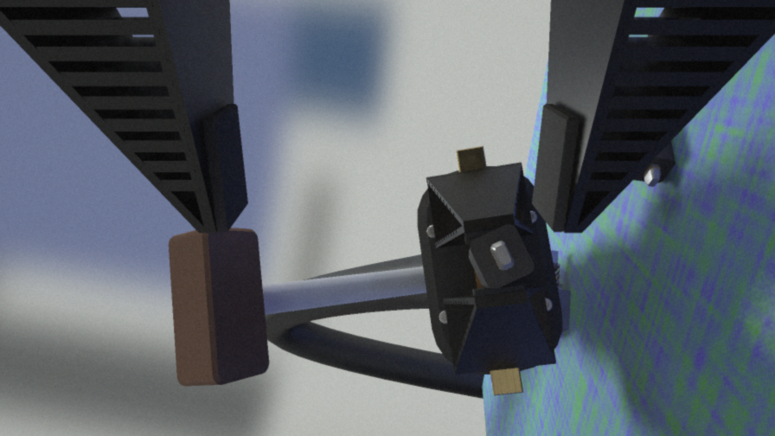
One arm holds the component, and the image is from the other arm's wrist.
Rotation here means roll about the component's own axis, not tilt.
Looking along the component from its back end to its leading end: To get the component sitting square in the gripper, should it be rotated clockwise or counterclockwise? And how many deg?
Counterclockwise, 17°

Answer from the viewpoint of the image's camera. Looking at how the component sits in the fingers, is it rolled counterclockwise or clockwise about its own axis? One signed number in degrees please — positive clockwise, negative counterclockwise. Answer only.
-17

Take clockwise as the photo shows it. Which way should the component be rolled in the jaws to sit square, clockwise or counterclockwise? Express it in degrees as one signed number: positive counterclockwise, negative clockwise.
-17

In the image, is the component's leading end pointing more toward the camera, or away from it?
Toward
